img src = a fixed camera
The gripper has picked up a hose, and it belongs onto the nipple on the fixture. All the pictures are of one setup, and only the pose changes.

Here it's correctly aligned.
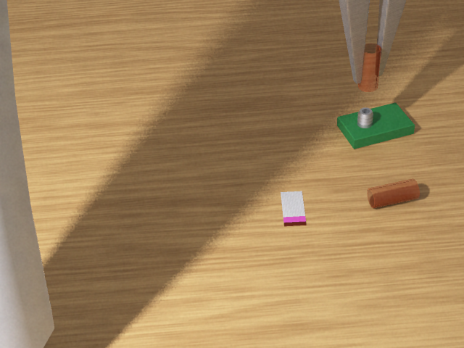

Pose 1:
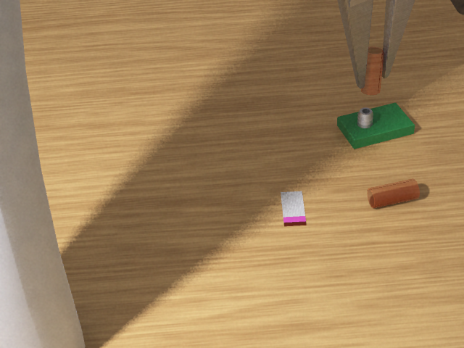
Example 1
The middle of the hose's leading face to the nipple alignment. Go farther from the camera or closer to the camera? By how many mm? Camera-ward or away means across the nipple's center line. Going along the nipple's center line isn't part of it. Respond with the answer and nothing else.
Closer, 11.9 mm
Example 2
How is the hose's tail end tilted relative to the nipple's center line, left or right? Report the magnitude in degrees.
0°
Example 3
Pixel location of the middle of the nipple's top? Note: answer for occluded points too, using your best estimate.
[365, 111]
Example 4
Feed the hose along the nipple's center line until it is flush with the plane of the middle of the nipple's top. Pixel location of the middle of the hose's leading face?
[369, 103]
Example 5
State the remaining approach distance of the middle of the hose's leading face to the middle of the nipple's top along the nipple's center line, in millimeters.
13.0 mm

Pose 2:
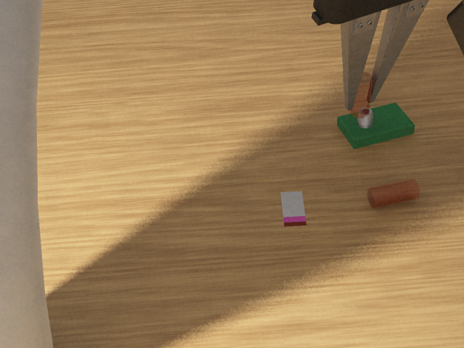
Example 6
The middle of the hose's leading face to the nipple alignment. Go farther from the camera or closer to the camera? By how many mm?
Farther, 4.3 mm
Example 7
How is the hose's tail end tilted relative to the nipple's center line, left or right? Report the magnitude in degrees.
0°
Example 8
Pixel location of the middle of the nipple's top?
[365, 111]
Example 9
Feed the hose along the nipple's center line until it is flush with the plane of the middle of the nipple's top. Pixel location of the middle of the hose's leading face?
[359, 113]
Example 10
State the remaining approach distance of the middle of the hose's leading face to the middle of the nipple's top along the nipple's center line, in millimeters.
1.8 mm

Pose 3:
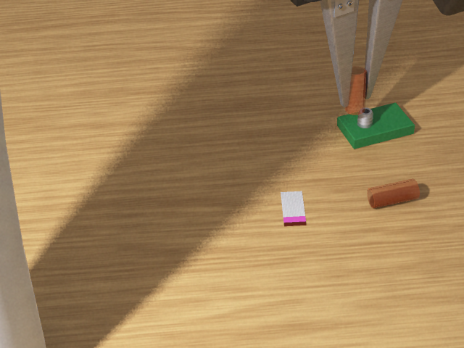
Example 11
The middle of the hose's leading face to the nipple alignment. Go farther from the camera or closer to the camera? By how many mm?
Farther, 7.6 mm
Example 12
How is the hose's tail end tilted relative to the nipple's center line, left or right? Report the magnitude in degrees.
Left, 2°
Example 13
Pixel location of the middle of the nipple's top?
[365, 111]
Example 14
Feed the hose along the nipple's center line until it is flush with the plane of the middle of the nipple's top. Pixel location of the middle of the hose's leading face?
[354, 115]
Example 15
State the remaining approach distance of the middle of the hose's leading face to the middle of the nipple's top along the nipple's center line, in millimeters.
5.7 mm

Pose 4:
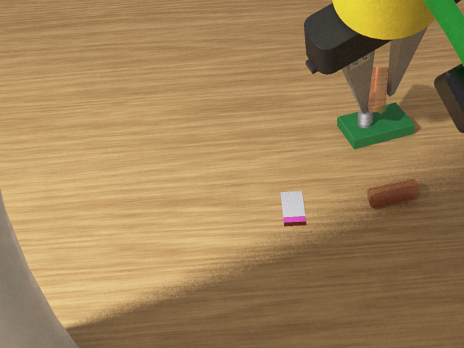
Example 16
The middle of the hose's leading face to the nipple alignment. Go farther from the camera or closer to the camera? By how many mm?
Farther, 10.4 mm
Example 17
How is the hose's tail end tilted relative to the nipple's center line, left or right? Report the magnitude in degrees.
0°
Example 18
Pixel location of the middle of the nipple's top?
[365, 111]
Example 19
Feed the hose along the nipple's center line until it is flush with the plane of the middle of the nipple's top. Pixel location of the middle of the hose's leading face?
[374, 119]
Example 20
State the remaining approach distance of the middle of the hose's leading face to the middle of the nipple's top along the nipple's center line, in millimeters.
7.8 mm

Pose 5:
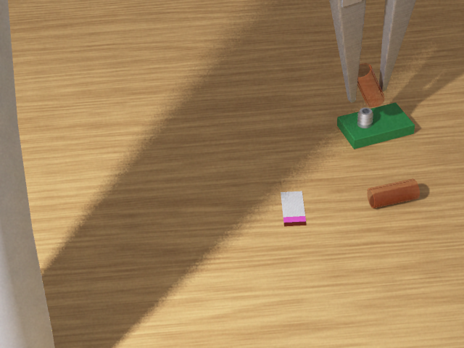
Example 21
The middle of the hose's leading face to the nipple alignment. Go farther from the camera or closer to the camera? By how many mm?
Farther, 2.1 mm
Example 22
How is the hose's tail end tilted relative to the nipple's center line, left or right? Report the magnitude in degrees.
Left, 20°
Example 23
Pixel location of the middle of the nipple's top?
[365, 111]
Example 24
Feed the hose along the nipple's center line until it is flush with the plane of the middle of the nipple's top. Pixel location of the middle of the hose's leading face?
[374, 113]
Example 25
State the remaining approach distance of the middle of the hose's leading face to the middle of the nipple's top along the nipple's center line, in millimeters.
14.0 mm

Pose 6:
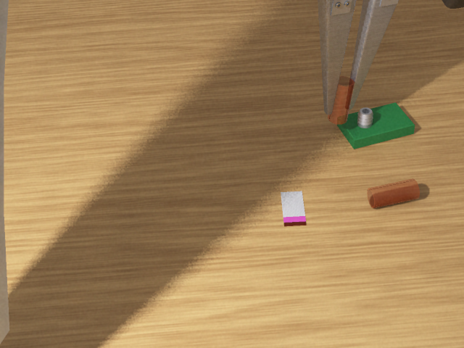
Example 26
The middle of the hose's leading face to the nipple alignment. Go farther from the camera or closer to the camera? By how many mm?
Farther, 15.8 mm
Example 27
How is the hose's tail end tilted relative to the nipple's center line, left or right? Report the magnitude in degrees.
Right, 7°
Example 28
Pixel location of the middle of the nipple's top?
[365, 111]
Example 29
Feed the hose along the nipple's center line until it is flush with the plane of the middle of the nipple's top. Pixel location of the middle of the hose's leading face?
[337, 120]
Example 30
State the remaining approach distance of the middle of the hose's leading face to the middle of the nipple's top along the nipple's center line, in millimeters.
1.5 mm

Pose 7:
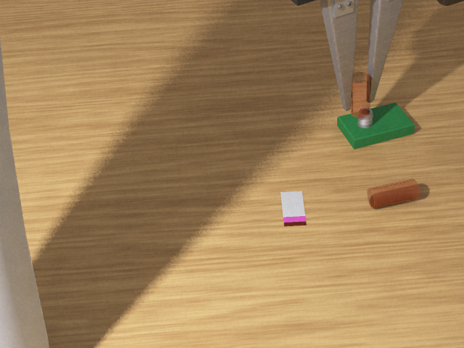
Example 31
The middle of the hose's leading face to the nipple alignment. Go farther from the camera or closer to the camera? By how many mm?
Farther, 3.4 mm
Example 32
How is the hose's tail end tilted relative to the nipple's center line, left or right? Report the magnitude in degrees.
Left, 5°
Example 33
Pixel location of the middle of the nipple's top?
[365, 111]
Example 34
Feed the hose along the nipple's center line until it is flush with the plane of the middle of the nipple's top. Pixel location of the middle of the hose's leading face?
[360, 113]
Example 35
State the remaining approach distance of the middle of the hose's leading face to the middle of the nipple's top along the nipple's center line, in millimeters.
1.0 mm
